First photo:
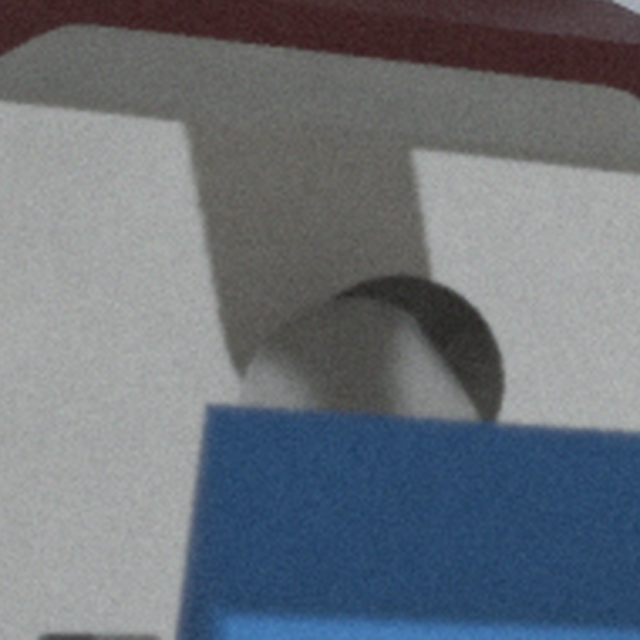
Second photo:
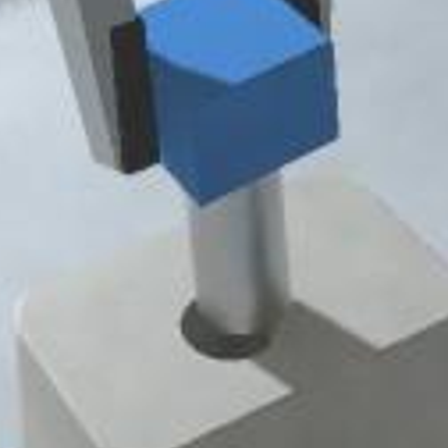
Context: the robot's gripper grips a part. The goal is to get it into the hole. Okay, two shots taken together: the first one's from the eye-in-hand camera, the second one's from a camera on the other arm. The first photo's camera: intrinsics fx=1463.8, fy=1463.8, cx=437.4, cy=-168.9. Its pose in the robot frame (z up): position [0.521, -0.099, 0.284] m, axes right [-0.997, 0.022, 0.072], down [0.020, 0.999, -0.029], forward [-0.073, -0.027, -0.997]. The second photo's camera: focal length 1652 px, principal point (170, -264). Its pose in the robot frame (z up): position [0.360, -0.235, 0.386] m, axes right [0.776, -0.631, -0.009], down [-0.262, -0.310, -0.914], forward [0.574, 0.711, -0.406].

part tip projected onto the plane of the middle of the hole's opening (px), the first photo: (345, 392)
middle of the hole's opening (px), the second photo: (228, 324)
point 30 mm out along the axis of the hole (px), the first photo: (418, 547)

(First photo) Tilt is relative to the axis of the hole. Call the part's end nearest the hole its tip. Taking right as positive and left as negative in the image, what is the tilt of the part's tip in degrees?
-5.9°

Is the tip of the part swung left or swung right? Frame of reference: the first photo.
It's swung left.
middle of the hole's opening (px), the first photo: (397, 383)

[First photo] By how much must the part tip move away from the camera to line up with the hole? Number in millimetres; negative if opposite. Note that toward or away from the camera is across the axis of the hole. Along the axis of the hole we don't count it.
-0.2

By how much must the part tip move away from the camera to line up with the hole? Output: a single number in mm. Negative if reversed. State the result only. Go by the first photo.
-0.2
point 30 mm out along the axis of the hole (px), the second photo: (229, 196)
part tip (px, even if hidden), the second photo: (244, 304)
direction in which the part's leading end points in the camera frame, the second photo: [0.09, 0.88, 0.46]
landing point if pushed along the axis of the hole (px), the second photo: (244, 312)
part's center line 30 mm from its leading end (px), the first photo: (399, 571)
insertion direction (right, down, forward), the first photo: [-0.07, 0.03, 1.00]
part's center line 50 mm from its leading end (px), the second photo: (223, 96)
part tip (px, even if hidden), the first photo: (345, 399)
